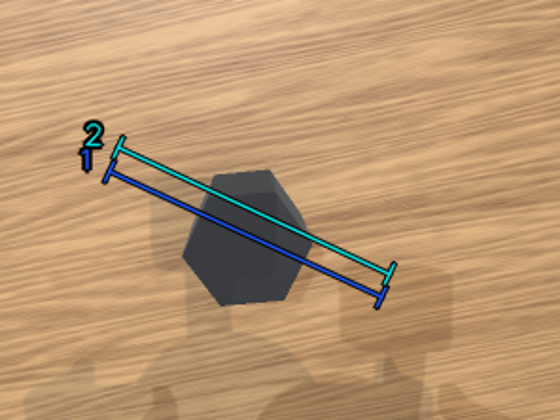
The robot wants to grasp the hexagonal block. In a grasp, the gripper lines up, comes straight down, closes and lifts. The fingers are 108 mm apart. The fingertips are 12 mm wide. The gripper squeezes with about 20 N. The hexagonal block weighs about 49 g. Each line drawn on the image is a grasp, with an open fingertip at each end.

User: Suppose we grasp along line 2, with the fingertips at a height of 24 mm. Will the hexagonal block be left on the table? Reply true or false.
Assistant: false
